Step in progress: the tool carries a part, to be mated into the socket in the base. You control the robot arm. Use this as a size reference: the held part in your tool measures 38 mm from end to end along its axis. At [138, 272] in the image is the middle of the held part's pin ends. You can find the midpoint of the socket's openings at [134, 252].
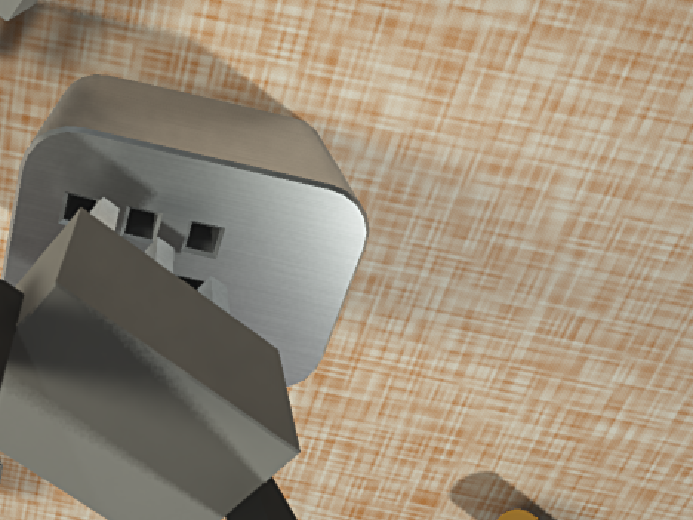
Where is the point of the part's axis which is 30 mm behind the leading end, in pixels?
[124, 389]
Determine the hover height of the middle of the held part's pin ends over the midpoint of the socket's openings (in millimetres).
9 mm
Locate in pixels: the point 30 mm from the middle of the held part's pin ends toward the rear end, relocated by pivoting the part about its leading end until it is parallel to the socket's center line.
[124, 389]
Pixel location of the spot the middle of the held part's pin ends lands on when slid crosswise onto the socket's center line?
[130, 277]
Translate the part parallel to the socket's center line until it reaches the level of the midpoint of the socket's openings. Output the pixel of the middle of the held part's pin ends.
[141, 248]
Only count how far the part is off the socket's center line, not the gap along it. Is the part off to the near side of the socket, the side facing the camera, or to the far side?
near
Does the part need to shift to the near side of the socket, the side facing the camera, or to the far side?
far
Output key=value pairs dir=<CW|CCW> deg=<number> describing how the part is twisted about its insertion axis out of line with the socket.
dir=CW deg=25
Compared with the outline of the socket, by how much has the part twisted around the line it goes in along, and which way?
Clockwise, 25°.
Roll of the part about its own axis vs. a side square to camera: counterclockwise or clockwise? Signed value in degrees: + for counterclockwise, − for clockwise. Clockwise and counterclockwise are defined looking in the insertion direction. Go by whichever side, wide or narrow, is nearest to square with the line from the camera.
-32
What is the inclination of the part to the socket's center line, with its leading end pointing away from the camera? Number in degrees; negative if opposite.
0
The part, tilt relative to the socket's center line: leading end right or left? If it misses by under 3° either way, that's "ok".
ok
